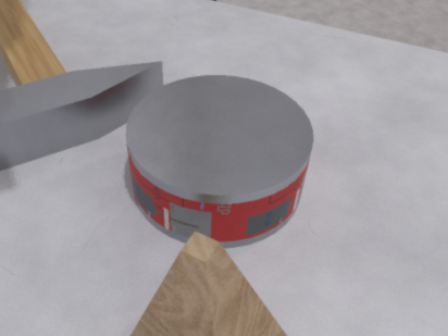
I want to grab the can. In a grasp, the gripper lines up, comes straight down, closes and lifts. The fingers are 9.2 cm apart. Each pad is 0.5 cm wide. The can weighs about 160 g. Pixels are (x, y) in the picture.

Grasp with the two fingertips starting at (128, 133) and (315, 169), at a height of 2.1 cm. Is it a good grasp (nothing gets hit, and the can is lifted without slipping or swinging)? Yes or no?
Yes
